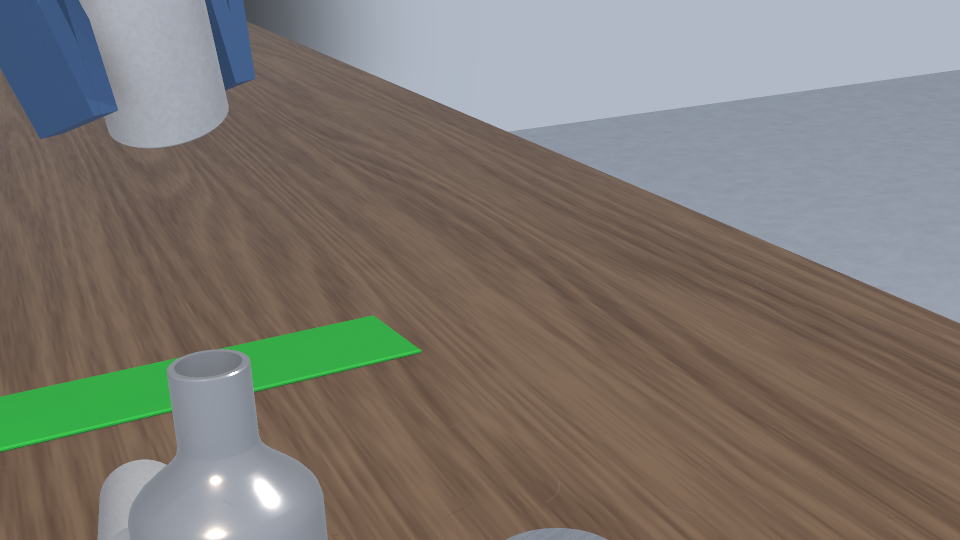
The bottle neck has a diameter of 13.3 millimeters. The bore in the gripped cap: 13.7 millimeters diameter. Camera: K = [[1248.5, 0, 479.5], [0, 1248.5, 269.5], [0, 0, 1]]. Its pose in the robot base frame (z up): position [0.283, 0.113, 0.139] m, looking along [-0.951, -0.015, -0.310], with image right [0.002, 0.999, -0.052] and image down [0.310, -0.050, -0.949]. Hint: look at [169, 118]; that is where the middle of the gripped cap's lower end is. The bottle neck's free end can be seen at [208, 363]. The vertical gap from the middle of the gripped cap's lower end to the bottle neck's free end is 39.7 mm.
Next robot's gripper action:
Tilt the gripped cap's top 6° right and 17° away from the camera, pivoting on its bottom. Shift the gripped cap 1 mm right and 3 mm toward the camera. Then slide it straight on.
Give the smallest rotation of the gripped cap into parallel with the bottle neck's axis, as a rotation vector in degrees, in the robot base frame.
[-2, -18, 0]
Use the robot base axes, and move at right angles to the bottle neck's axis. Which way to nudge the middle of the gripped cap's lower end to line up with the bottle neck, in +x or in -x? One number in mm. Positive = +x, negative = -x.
2
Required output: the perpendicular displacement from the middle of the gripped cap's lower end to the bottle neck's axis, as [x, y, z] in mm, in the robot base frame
[2.3, 1.7, 0.0]
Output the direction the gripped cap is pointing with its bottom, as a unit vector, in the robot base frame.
[-0.30, 0.03, -0.95]
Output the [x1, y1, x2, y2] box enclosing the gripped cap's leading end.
[109, 90, 228, 149]
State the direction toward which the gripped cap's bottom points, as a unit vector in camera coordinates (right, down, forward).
[0.08, 0.81, 0.58]
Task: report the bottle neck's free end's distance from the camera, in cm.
20.7 cm
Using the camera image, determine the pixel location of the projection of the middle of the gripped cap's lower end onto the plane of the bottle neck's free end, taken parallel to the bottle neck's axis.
[200, 359]
